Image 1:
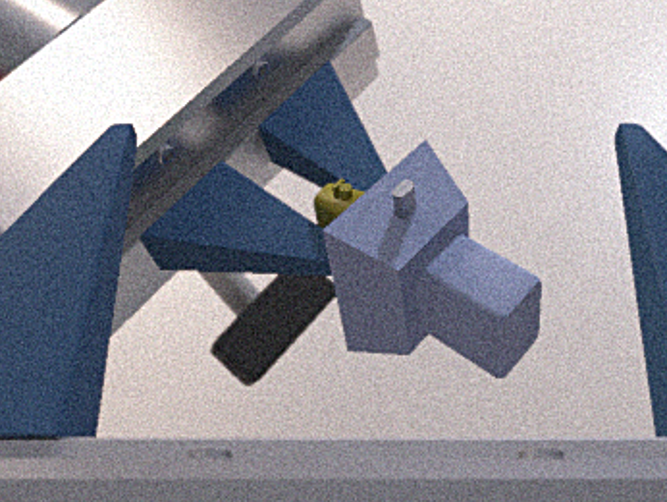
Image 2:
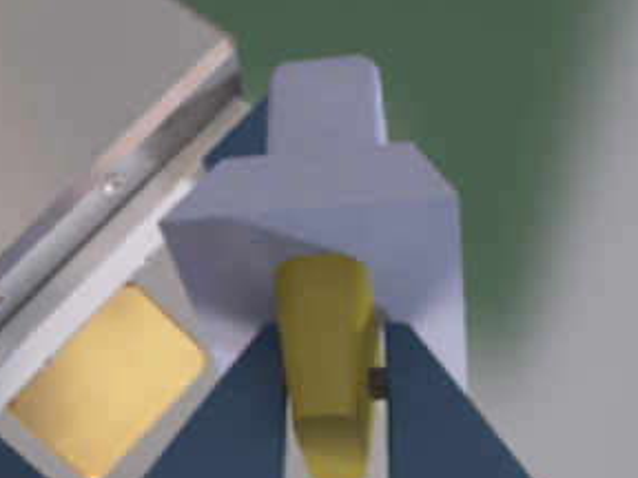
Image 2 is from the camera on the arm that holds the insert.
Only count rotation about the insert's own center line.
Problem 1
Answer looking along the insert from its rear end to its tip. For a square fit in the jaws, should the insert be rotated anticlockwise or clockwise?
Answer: clockwise
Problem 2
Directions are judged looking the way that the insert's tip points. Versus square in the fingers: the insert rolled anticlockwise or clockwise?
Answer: anticlockwise
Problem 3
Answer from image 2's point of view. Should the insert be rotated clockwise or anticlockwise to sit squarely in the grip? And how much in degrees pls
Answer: 8° clockwise
